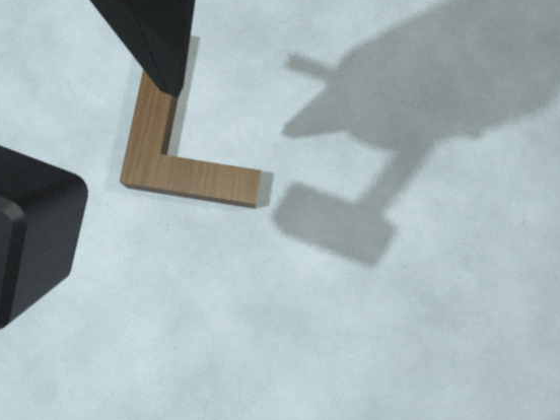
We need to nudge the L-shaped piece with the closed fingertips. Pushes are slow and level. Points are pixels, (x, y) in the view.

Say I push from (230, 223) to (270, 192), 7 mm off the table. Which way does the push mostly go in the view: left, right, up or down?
right

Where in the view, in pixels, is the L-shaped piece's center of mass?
(175, 135)

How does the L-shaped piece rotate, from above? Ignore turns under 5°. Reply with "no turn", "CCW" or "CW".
CCW
